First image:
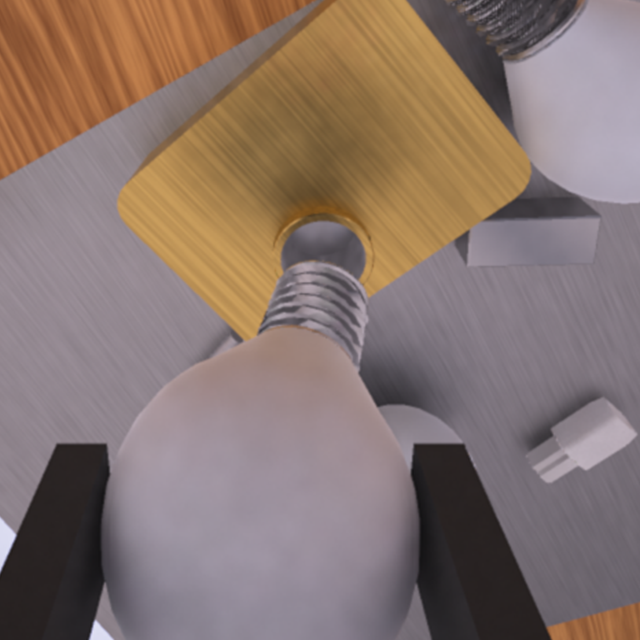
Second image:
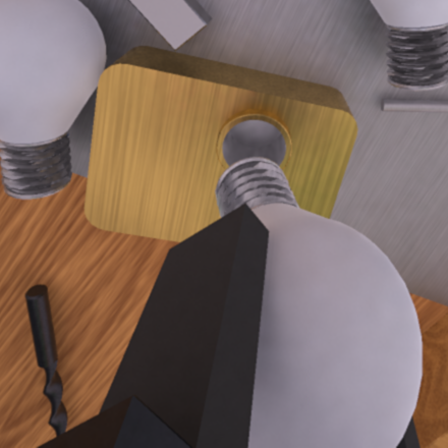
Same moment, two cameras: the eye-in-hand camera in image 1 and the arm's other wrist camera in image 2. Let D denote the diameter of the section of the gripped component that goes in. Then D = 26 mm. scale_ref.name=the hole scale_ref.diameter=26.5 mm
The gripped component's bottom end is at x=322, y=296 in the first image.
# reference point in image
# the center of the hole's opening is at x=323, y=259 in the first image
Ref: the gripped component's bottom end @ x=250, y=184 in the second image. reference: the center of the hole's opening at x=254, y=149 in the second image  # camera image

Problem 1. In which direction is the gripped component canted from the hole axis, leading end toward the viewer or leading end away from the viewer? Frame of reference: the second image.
toward
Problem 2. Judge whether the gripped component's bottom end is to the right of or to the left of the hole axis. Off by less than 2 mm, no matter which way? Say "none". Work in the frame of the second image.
none
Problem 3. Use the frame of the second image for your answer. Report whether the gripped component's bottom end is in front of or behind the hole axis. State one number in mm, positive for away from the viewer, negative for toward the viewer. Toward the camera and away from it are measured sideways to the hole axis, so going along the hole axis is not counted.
2.2
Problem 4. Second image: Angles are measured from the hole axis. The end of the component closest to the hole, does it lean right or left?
It leans left.
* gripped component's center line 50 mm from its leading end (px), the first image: x=273, y=466
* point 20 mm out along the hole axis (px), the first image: x=326, y=296
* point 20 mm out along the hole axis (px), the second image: x=252, y=174
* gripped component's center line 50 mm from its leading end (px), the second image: x=291, y=304
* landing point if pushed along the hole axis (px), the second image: x=252, y=153
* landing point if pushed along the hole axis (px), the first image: x=319, y=254
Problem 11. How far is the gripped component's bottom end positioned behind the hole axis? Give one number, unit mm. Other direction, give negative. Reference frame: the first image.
-2.1
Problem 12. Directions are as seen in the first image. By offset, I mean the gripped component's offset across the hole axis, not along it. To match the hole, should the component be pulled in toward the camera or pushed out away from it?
Pushed out
